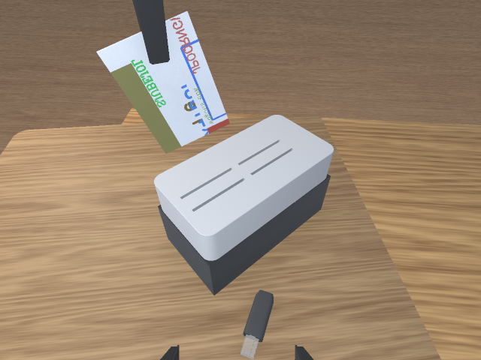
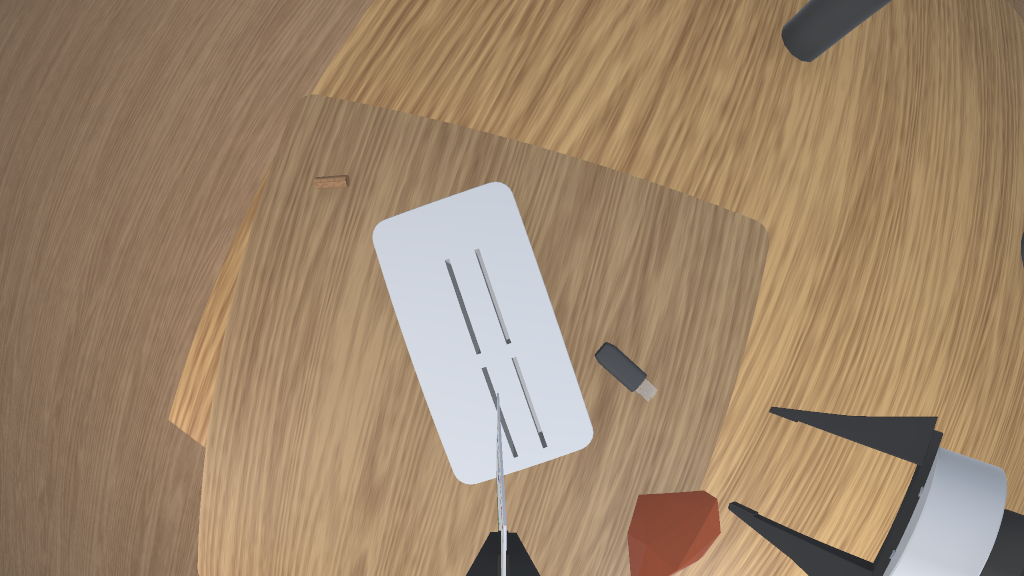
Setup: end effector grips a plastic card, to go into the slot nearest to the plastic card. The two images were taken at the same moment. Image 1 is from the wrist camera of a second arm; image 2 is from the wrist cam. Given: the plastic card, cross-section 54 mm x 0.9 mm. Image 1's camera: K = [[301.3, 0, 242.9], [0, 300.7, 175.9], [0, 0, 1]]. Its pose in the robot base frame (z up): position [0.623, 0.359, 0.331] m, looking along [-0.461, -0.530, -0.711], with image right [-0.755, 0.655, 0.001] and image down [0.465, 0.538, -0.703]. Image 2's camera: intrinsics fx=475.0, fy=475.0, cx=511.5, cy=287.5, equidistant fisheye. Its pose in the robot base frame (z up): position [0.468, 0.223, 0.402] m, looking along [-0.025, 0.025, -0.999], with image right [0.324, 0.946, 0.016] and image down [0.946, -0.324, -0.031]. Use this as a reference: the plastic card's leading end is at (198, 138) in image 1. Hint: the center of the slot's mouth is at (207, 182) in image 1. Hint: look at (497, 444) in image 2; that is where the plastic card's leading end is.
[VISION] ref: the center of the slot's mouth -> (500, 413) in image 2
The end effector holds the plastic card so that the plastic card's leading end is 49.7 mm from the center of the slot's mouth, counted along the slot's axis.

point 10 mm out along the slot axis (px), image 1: (206, 174)
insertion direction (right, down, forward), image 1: [0.00, 0.70, 0.71]
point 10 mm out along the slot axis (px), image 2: (499, 417)
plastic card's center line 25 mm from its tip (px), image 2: (499, 475)
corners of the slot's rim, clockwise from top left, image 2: (481, 368), (486, 366), (518, 456), (513, 458)
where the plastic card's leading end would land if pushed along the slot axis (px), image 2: (498, 418)
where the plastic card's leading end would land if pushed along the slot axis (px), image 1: (204, 183)

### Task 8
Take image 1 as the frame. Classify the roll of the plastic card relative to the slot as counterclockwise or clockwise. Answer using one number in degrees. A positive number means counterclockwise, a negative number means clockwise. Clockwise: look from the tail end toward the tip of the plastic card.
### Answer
-19

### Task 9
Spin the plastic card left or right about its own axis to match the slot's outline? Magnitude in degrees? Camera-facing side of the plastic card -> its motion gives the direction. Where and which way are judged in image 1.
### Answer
19° right

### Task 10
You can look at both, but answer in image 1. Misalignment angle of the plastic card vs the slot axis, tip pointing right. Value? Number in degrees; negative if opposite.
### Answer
15

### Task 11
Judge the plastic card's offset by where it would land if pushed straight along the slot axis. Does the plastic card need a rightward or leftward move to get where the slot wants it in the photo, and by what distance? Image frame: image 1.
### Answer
Rightward, 3 mm

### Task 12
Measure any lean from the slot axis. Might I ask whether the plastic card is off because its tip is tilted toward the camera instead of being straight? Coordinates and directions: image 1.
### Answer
No

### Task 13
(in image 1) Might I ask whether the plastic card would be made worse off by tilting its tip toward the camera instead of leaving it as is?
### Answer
No

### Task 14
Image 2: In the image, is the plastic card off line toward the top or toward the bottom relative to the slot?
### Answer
Toward the bottom
